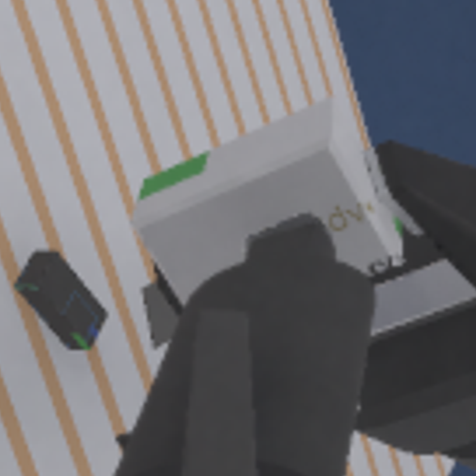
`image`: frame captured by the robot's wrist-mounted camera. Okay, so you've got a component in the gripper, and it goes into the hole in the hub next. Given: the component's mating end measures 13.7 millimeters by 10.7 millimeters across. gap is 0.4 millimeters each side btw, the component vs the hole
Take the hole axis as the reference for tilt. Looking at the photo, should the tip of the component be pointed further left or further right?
It should be pointed further left.
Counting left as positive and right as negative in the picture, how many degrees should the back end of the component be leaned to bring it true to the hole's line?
-8°
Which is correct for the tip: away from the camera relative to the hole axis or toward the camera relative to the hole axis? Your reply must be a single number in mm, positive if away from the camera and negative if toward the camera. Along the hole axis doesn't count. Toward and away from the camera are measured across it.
-4.0
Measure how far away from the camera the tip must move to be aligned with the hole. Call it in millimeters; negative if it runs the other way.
+4.0
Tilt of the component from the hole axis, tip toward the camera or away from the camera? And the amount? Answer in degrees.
toward, 4°
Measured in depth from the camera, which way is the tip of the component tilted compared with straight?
Toward the camera
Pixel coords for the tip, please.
[294, 249]
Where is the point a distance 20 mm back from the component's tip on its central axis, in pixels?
[268, 333]
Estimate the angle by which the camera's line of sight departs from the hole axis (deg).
33°
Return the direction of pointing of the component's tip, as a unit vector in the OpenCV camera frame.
[0.26, -0.43, 0.86]
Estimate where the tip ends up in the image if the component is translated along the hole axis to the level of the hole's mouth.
[296, 226]
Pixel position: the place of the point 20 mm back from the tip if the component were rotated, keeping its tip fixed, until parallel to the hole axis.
[288, 328]
